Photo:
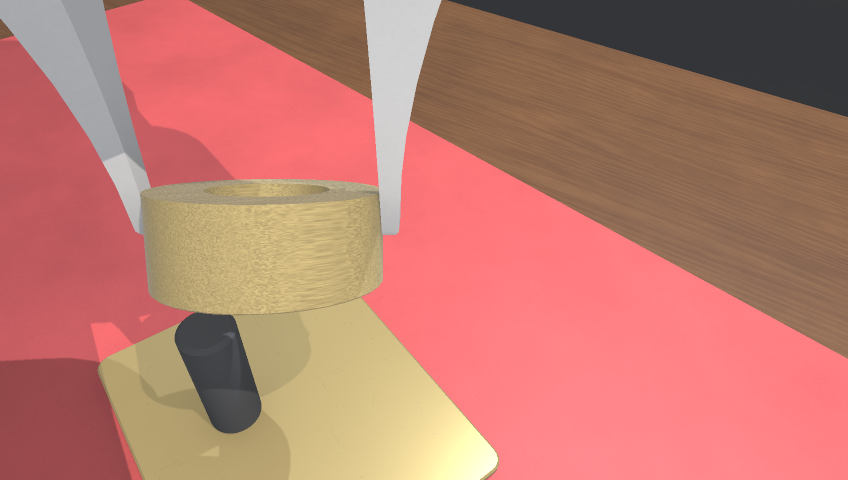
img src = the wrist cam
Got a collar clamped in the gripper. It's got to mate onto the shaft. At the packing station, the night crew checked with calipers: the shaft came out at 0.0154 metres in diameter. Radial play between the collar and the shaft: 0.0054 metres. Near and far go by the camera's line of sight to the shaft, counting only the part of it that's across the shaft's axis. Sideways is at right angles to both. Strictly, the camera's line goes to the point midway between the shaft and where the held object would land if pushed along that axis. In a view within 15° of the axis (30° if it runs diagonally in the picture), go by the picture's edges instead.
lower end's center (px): (271, 279)
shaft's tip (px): (204, 328)
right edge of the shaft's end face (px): (230, 320)
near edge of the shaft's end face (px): (209, 347)
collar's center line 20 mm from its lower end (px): (268, 190)
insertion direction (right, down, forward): [-0.04, 0.72, 0.70]
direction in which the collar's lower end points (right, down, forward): [-0.02, 0.98, 0.20]
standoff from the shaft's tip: 25 mm
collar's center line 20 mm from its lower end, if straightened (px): (256, 212)
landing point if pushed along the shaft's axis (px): (286, 346)
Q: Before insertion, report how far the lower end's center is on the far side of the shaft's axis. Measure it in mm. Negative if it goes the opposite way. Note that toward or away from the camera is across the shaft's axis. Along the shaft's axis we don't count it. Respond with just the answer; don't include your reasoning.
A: -14
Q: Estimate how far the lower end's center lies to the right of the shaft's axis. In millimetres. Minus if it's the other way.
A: 18
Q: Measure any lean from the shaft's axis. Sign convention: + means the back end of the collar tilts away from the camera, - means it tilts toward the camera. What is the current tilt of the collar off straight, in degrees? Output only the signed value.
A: +30
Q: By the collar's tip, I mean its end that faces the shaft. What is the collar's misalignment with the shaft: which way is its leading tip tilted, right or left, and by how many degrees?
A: Left, 13 degrees
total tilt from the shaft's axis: 32°
